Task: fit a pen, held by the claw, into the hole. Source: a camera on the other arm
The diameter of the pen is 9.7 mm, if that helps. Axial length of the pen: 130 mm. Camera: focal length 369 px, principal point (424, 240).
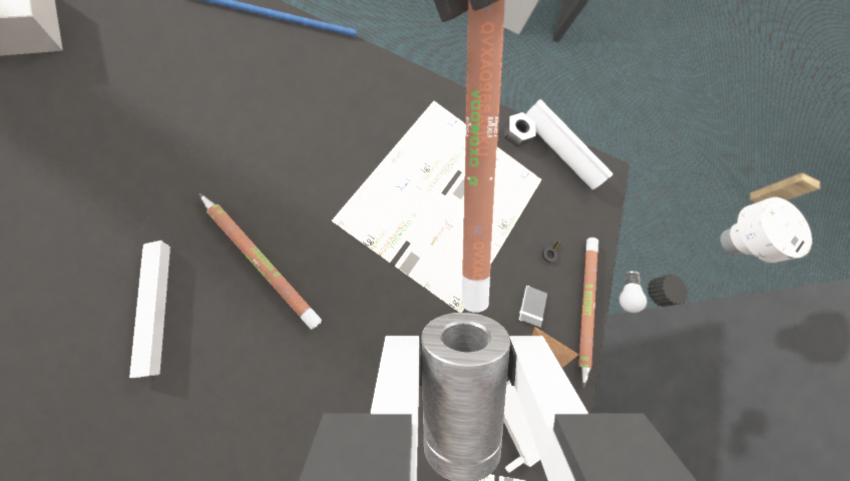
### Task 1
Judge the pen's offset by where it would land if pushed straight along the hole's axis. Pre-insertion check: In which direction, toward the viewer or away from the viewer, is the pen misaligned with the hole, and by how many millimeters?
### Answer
Away from the viewer, 2.2 mm
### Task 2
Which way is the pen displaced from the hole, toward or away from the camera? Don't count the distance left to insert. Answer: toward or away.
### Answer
away
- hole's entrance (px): (465, 335)
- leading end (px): (474, 306)
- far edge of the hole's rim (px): (466, 322)
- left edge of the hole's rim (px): (441, 334)
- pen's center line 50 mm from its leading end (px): (480, 167)
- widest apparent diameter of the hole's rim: 48 px
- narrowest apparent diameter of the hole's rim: 28 px
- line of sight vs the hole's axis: 54.5°
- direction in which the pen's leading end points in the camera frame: [0.01, 0.93, 0.36]
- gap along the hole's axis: 11.1 mm
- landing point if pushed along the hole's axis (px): (473, 332)
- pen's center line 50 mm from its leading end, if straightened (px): (480, 167)
